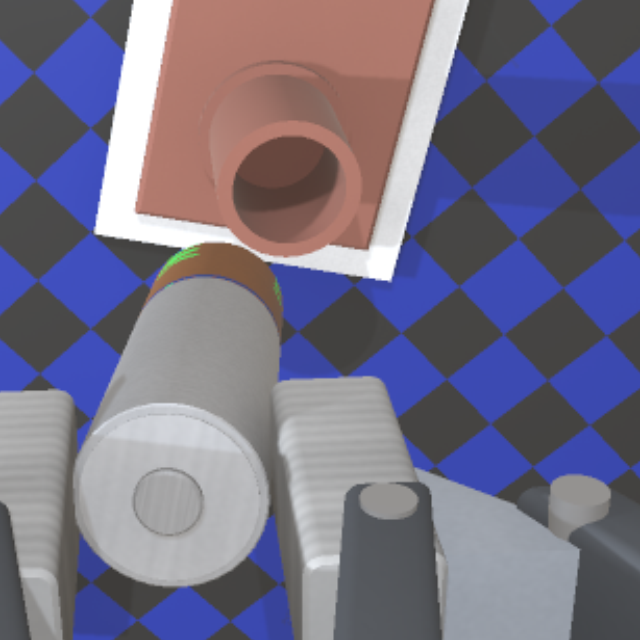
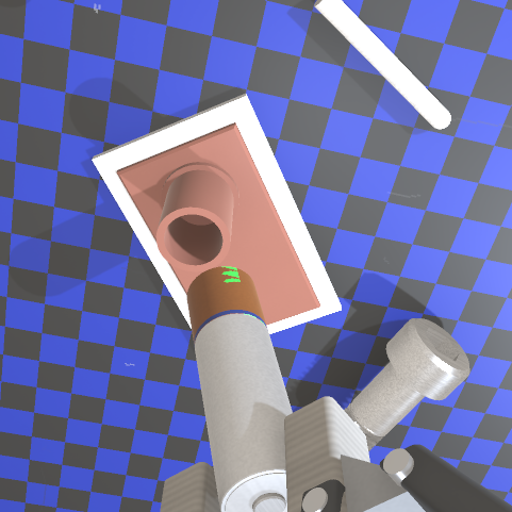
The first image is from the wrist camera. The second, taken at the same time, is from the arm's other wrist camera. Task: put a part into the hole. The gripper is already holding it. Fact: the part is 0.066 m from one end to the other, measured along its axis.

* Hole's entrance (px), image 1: [289, 190]
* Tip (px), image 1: [216, 305]
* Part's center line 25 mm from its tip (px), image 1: [202, 362]
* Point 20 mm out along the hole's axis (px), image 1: [302, 235]
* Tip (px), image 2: [221, 293]
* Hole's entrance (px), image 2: [193, 240]
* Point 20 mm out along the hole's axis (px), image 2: [187, 273]
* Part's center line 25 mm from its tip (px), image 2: [235, 358]
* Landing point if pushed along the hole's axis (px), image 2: [228, 216]
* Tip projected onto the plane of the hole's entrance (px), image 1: [203, 196]
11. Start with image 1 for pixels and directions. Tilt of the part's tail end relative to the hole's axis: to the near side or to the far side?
Near side
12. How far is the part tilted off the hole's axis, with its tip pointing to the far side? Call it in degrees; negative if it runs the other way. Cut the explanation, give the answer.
10
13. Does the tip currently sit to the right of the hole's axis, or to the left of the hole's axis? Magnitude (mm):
14 mm left
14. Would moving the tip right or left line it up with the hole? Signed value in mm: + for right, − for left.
14
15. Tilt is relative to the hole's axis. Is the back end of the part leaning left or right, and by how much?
Left, 5°
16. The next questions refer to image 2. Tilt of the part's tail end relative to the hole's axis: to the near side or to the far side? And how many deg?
2° to the far side
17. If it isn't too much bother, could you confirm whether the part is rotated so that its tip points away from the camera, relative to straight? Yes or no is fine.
No
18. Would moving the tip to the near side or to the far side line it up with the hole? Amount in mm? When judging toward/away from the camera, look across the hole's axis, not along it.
10 mm to the far side
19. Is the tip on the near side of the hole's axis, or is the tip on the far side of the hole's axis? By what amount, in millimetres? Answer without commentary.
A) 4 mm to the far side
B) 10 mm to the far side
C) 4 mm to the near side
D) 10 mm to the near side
D
